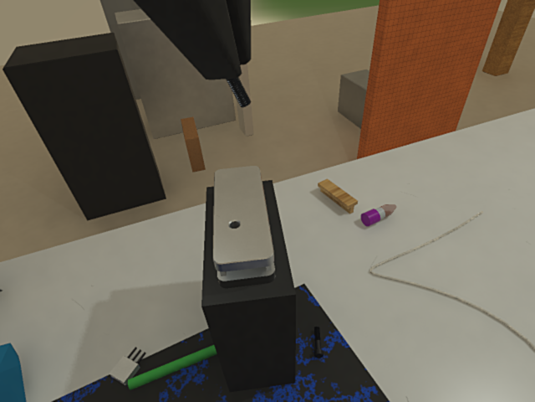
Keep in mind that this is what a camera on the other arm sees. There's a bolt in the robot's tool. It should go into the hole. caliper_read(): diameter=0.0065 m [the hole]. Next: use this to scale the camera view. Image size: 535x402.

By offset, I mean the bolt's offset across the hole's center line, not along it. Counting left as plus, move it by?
13.0 mm
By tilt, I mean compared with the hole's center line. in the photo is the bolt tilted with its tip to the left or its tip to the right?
right
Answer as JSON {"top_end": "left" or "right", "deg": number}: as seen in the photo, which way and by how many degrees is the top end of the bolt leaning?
{"top_end": "left", "deg": 21}
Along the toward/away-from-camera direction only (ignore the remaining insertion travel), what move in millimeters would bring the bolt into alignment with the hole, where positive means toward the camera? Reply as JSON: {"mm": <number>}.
{"mm": -13.5}
